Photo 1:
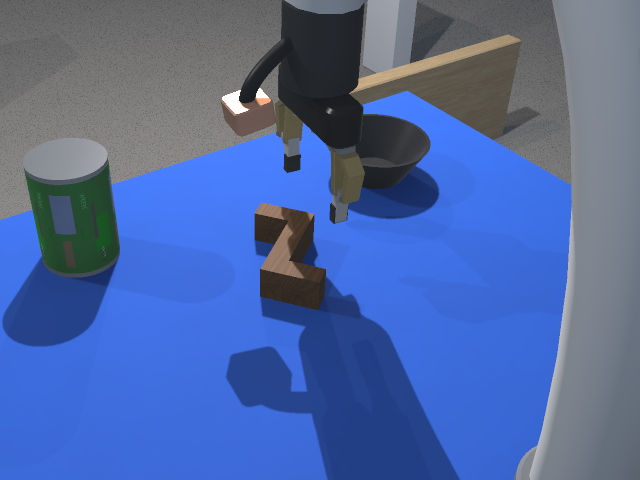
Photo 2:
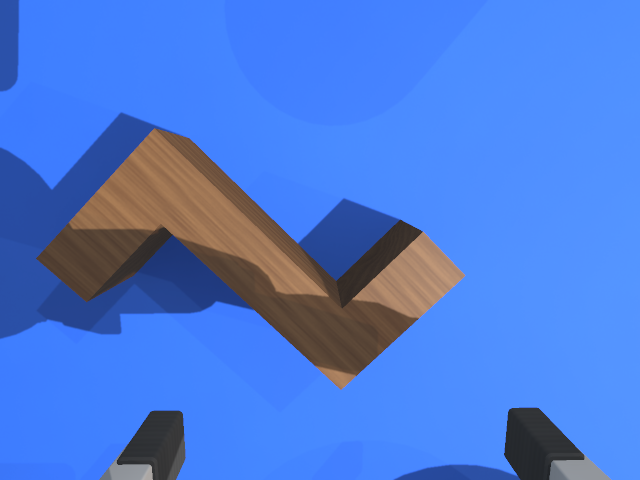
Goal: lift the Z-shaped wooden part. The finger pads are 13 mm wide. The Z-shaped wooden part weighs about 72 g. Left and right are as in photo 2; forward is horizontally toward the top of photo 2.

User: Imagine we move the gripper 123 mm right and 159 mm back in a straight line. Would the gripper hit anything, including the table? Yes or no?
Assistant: No
